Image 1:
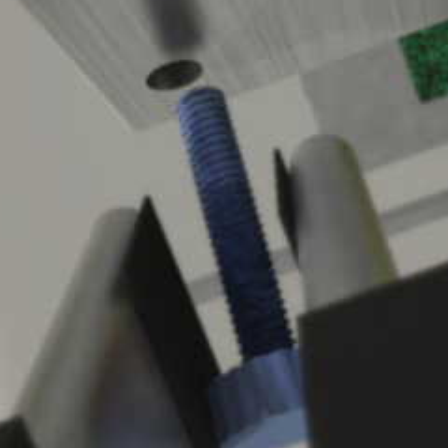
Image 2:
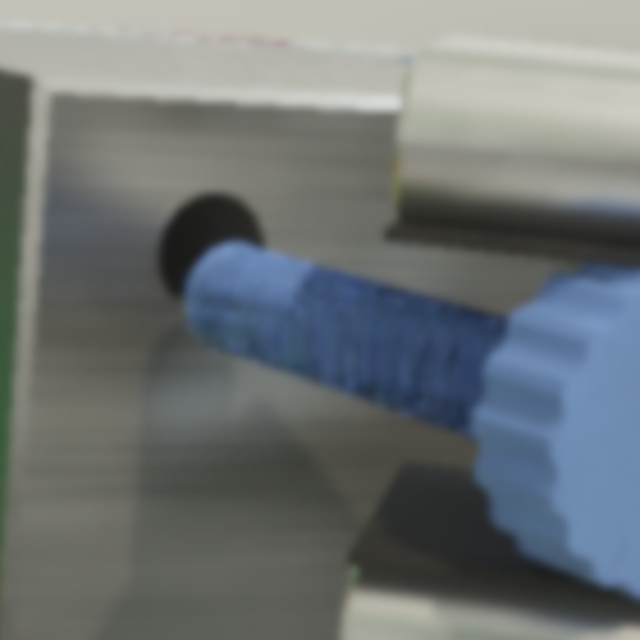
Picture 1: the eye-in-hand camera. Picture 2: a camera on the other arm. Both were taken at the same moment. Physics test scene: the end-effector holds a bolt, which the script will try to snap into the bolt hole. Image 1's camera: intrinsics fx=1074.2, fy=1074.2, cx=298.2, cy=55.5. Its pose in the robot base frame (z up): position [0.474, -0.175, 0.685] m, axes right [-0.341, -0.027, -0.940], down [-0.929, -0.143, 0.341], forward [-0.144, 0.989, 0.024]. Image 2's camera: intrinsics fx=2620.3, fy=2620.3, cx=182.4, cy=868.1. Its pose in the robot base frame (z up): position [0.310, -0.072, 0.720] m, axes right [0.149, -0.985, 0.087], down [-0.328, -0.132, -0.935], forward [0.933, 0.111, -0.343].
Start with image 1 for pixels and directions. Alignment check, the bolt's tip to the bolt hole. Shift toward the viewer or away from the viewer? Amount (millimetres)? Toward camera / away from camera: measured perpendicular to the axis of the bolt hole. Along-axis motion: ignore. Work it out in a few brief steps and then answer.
Image 1: tip at (199, 99), bolt hole at (174, 75)
Image 2: tip at (228, 297), bolt hole at (211, 253)
Let g be the gap along the axis, d the offset away from image 1's camera, and s the offset to the right in image 1
s ≈ 1.9 mm
In image 1 it looks 3.4 mm out along the axis: 0.88 g + 0.47 d = 3.4
In image 2 it looks 1.6 mm out along the axis: 0.48 g - 0.87 d + 0.09 s = 1.6
Solving: g = 3.7 mm, d = 0.4 mm
So: toward, 0.4 mm
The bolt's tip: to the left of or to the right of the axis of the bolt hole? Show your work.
Tip at (199, 99), bolt hole at (174, 75)
Gap along the axis ≈ 3.6 mm
Pushed straight in, it lands at (191, 72)
Its miss has a component of 16.6 px to the right
Scale that way ≈ 8.7 px/mm
Offset = 16.6 / 8.7 = 1.9 mm
So: right
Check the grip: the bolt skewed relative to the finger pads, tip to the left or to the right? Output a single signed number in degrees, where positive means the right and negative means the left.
0
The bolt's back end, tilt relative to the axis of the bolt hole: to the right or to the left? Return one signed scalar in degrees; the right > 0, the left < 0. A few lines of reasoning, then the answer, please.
Tip at (199, 99)
30 mm back along its center line: (268, 349)
If it were straight, that would be at (273, 353)
The difference has a component of 4.1 px to the left
At about 9.97 px/mm, that's 4.1 / 9.97 = 0.4 mm
Its back end leans asin(0.4 / 30) = 1° that way, so its tip points to the right
So: -1
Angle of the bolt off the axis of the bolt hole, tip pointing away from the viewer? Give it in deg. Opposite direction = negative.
4
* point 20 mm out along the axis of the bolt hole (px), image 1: (220, 234)
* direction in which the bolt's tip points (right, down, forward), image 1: [-0.28, -0.81, 0.51]
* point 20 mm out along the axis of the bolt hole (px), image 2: (394, 313)
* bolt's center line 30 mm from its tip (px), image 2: (566, 401)
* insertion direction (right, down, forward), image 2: [-0.45, -0.34, 0.83]
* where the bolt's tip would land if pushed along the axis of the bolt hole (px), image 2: (198, 286)
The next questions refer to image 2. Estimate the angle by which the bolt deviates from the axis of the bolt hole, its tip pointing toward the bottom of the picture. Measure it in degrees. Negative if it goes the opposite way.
1
